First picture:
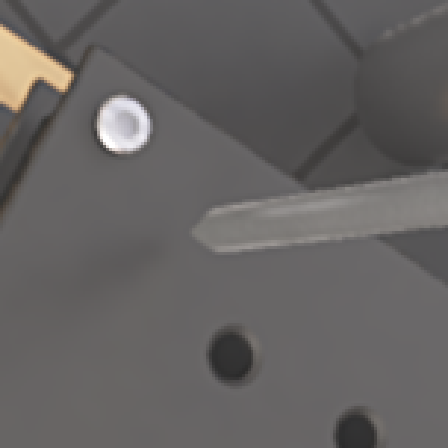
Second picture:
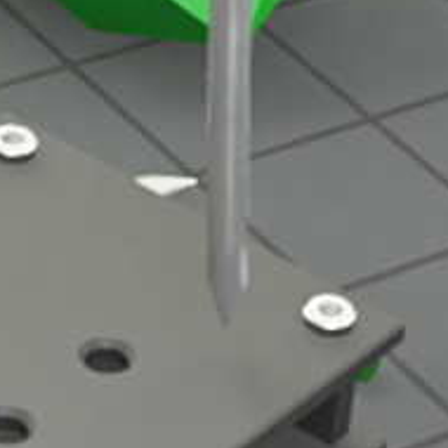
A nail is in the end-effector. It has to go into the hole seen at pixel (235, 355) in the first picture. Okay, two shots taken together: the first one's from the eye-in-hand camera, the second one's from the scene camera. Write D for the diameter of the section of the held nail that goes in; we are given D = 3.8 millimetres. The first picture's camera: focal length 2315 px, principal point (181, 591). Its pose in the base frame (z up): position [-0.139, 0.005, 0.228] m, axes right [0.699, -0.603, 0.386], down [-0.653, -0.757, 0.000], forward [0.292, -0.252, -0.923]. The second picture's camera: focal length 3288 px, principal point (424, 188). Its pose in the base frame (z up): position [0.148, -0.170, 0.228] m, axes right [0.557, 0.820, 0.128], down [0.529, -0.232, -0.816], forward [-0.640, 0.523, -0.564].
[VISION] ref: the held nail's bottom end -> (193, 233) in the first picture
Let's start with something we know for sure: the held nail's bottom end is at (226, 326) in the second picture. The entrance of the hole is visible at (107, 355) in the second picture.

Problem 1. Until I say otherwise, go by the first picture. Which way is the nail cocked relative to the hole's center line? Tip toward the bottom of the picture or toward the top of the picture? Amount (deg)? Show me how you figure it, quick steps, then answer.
Tip at (193, 233)
30 mm back along its center line: (356, 211)
If it were straight, that would be at (344, 178)
The difference has a component of 34.7 px toward the bottom of the picture
At about 13.11 px/mm, that's 34.7 / 13.11 = 2.6 mm
Its back end leans asin(2.6 / 30) = 5° that way, so its tip points toward the top of the picture
Answer: up, 5 deg
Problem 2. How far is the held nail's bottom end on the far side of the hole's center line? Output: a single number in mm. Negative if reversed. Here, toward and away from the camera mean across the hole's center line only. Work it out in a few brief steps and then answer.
The first picture: tip at (193, 233), hole at (235, 355)
The second picture: tip at (226, 326), hole at (107, 355)
Let g be the gap along the axis, d the offset away from the first picture's camera, and s the offset downward in the first picture
s ≈ -11.5 mm
In the first picture it looks -1.3 mm out along the axis: 0.42 g + 0.91 d + 0.06 s = -1.3
In the second picture it looks 3.8 mm out along the axis: 0.79 g - 0.6 d - 0.1 s = 3.8
Solving: g = 2.1 mm, d = -1.6 mm
Answer: -1.6
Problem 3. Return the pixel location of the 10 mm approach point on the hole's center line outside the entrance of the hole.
(282, 345)
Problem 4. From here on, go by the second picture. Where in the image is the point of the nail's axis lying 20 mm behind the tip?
(228, 156)
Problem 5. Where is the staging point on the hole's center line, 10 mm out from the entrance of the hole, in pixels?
(115, 271)
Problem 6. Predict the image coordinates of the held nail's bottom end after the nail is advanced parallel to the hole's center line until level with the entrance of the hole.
(224, 343)
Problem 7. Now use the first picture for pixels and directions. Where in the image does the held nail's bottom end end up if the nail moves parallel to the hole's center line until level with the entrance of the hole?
(184, 236)
